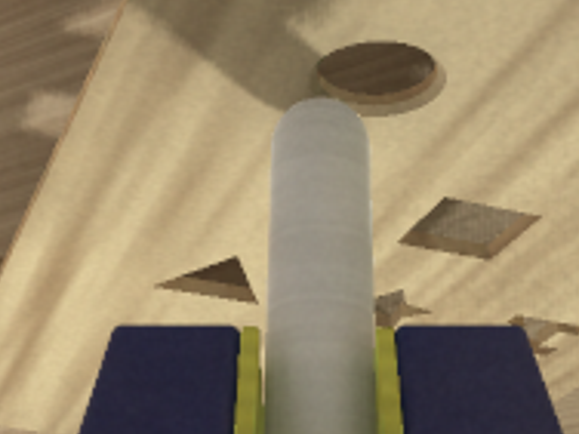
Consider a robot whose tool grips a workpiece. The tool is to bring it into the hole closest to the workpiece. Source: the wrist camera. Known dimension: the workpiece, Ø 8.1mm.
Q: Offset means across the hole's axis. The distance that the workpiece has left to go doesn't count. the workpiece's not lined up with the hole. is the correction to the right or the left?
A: to the right
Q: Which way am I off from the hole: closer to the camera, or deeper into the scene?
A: Deeper into the scene.
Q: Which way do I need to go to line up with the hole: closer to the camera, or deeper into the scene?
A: Closer to the camera.
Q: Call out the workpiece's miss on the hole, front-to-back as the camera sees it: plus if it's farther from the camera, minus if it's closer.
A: +3 mm
